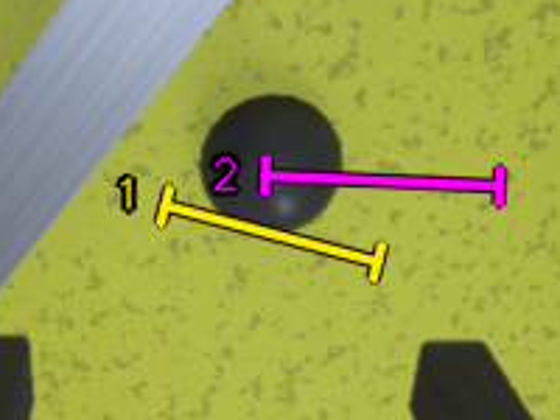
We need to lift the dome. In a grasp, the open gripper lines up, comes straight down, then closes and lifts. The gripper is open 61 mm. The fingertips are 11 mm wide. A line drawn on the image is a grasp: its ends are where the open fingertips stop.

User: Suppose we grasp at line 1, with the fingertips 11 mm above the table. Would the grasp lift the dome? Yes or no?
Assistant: No
